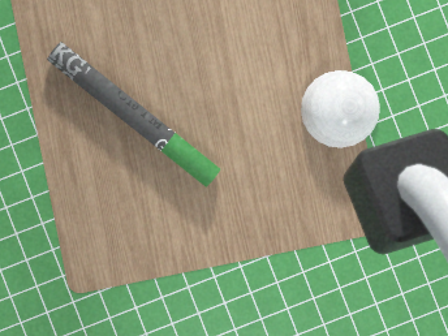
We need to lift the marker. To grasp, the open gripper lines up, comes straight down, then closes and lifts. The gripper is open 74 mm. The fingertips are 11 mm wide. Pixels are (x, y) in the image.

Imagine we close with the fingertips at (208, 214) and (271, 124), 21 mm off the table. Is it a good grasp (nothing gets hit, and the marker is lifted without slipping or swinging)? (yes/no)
no
